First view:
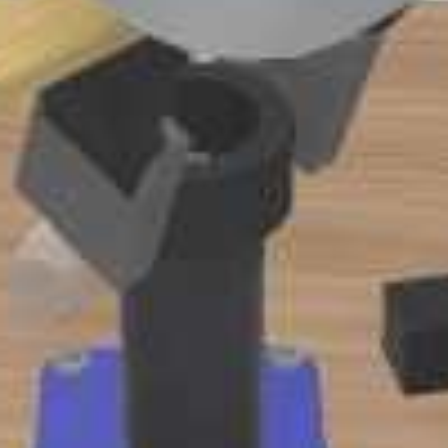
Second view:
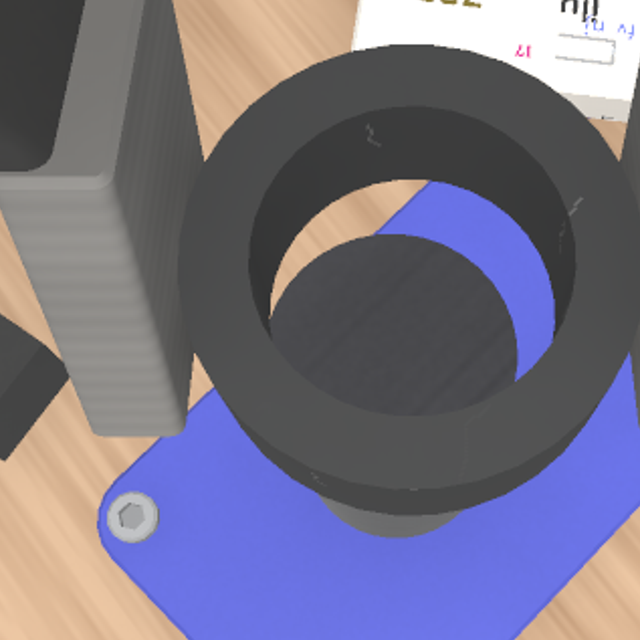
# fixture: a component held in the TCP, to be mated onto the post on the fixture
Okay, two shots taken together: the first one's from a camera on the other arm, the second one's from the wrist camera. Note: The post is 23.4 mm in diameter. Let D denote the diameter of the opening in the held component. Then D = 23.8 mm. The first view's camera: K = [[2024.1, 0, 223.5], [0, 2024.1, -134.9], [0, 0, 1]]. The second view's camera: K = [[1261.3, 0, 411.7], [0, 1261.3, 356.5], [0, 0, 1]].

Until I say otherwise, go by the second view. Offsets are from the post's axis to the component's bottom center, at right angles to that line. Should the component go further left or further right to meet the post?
left
